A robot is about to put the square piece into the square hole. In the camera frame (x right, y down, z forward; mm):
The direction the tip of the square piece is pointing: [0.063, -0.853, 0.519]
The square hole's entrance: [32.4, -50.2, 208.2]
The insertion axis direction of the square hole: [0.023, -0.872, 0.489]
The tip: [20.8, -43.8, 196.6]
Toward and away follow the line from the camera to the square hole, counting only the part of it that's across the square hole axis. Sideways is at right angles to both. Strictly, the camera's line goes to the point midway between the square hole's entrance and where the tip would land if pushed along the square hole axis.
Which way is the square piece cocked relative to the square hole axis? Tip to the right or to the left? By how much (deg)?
right, 2 degrees
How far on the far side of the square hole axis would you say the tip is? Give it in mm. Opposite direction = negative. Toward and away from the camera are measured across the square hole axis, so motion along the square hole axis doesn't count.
-8.6
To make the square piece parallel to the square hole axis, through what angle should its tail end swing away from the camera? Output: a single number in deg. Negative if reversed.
2
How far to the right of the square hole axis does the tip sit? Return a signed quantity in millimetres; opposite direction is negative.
-10.1
